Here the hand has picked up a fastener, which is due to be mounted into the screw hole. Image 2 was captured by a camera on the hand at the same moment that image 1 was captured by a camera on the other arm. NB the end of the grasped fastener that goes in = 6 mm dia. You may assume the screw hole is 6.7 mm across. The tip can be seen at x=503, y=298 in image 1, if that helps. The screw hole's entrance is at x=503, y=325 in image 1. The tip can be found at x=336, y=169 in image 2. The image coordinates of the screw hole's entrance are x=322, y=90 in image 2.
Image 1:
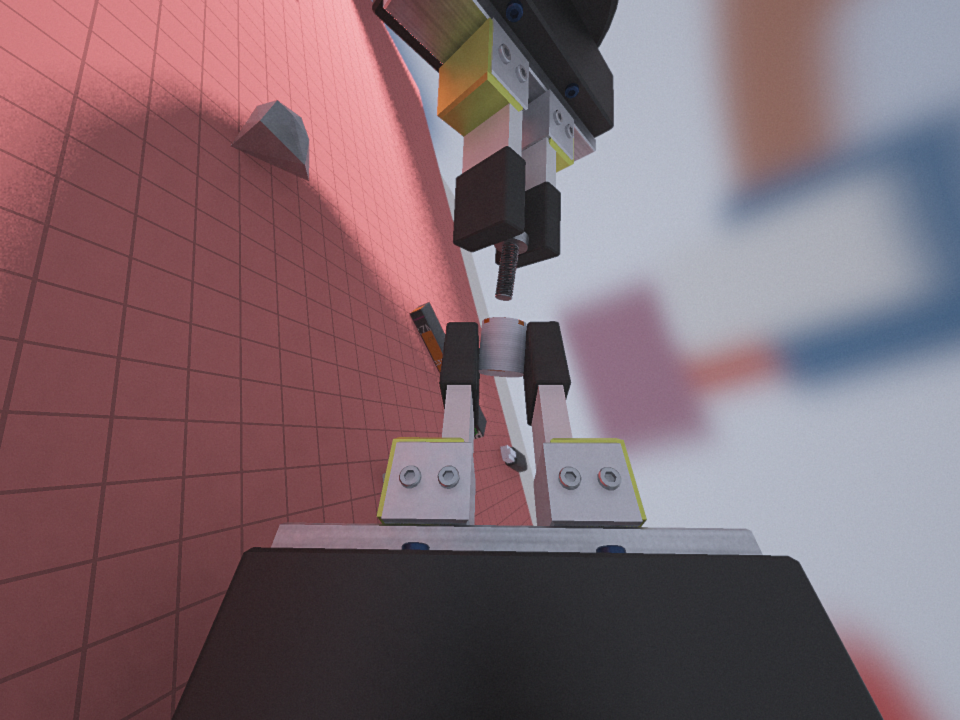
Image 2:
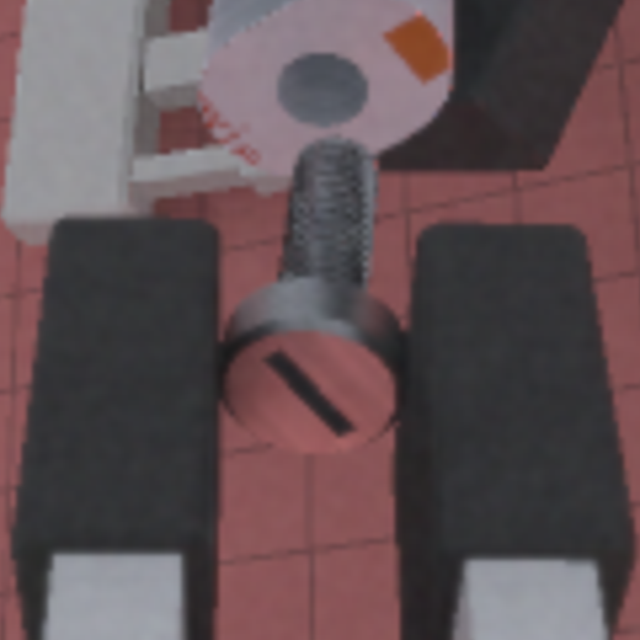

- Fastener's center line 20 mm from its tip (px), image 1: x=511, y=241
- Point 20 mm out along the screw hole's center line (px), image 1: x=508, y=267
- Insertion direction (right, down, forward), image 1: [-0.08, 0.99, -0.15]
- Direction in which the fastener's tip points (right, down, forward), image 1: [-0.14, 0.98, -0.13]
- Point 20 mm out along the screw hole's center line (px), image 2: x=305, y=284
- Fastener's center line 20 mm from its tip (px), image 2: x=312, y=370
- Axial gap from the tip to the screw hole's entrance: 9 mm
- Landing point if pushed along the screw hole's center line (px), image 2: x=342, y=89
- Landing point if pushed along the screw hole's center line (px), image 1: x=501, y=324
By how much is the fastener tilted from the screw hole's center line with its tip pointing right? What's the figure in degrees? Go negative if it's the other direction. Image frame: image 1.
-3
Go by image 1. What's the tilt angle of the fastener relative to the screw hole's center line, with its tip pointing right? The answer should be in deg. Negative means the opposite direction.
-3
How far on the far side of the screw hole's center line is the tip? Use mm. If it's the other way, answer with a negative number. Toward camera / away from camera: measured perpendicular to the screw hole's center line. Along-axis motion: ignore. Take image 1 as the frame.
-1
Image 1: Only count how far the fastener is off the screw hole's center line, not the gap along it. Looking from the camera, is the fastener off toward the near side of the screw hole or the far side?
Near side
